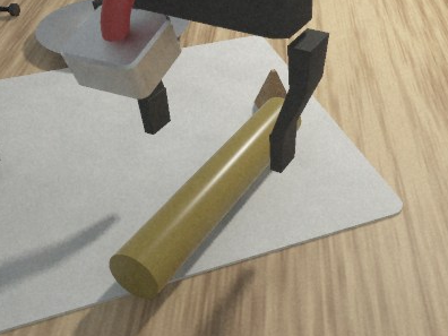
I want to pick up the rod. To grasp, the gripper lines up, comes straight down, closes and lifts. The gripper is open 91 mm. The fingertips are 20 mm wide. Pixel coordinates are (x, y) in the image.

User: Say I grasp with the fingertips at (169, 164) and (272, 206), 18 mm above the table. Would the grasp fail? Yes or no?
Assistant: No
